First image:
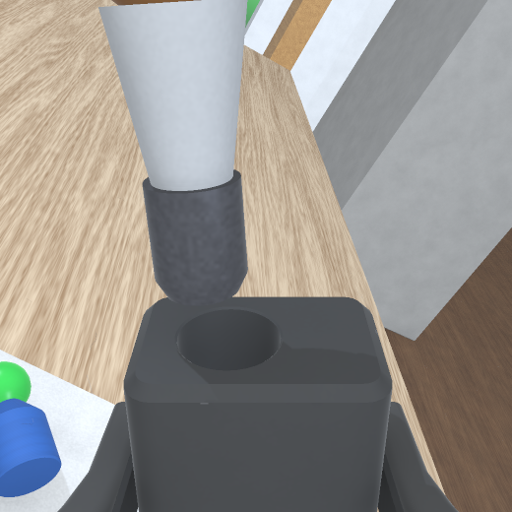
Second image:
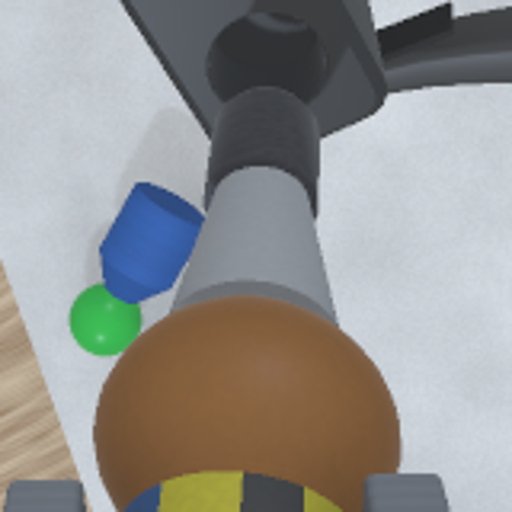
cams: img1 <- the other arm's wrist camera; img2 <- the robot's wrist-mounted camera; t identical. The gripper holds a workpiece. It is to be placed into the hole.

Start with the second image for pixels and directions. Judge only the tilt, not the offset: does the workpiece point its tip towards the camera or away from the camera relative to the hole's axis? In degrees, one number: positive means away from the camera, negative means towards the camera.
-5
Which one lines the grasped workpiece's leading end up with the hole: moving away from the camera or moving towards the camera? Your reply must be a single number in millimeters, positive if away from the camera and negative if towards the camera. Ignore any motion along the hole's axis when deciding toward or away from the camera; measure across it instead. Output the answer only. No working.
-4
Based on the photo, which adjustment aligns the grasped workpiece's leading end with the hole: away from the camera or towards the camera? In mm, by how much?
4 mm towards
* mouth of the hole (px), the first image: (229, 336)
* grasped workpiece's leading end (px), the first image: (203, 288)
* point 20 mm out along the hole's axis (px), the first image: (225, 200)
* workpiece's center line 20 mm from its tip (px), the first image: (188, 141)
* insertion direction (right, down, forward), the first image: [0.00, 0.90, 0.44]
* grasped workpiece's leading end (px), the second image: (266, 121)
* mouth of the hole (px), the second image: (267, 67)
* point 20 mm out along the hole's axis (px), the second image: (269, 154)
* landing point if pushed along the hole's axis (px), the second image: (265, 95)
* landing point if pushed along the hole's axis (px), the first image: (205, 327)
